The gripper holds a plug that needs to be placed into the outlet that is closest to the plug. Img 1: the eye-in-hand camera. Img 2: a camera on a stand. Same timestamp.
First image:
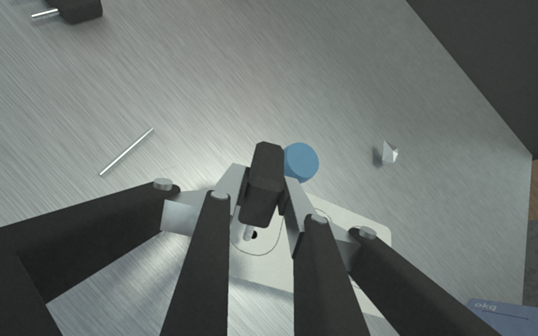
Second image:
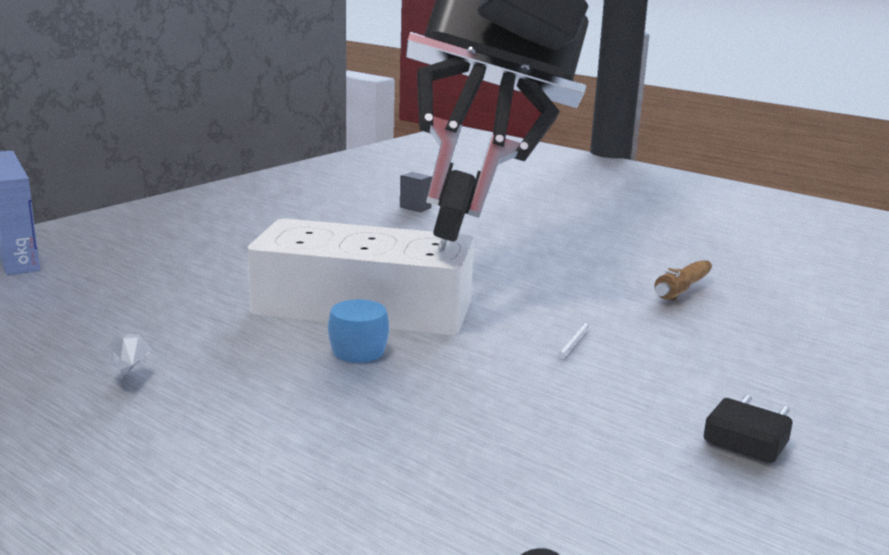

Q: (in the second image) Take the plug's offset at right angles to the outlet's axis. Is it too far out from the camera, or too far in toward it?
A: Too far out from the camera, 5 mm.
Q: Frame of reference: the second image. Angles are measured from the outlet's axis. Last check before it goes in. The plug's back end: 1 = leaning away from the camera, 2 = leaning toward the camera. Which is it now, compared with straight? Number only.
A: 2
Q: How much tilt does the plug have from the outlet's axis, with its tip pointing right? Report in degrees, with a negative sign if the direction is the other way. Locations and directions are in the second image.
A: -8.8
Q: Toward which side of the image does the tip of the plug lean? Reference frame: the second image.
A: Left
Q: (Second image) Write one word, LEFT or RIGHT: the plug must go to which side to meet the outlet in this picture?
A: LEFT
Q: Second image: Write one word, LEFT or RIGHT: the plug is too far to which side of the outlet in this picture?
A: RIGHT
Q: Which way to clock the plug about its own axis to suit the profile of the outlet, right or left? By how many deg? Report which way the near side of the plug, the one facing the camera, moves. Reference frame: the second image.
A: 0.0°
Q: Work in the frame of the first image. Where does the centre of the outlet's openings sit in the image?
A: (257, 218)
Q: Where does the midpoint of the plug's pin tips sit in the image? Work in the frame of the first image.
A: (249, 224)
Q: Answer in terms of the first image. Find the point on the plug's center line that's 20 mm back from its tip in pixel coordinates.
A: (257, 198)
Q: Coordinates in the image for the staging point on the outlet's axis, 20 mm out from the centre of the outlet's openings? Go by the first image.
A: (272, 213)
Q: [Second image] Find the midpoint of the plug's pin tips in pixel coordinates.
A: (444, 238)
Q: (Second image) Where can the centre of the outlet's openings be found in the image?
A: (432, 249)
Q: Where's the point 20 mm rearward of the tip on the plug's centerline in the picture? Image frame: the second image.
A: (450, 217)
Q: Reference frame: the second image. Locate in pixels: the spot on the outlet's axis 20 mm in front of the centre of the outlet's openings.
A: (433, 217)
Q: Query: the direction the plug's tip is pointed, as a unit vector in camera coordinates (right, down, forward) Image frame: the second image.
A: [-0.18, 0.58, 0.79]
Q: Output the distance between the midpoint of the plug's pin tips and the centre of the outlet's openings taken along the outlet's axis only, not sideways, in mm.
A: 6
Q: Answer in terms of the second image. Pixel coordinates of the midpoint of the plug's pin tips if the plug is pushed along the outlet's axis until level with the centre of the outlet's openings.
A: (444, 246)
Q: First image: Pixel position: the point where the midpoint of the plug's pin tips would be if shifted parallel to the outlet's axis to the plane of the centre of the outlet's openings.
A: (245, 225)
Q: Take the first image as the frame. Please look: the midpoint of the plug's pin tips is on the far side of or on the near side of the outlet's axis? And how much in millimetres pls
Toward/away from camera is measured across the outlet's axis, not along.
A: 8 mm to the near side
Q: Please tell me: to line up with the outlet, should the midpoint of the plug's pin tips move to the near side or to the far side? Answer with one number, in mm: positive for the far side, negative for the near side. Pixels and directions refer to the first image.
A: 8
